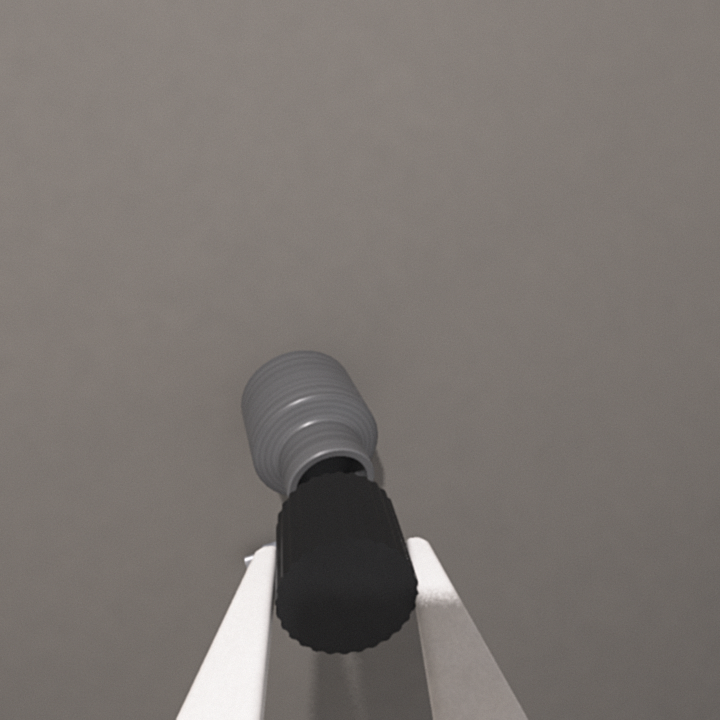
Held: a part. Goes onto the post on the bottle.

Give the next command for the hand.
Swing the part's back end 7 degrees to the right and 13 degrees away from the viewer, pivoting on its leading end. Shift the part 2.5 mm to the right. Then guide it straight on.
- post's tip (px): (332, 485)
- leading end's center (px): (336, 524)
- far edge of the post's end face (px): (343, 513)
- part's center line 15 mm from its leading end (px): (343, 567)
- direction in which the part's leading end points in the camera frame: [-0.14, -0.32, 0.94]
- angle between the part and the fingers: 13 degrees
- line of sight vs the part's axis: 36 degrees
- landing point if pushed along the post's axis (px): (323, 488)
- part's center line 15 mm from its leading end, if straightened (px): (355, 574)
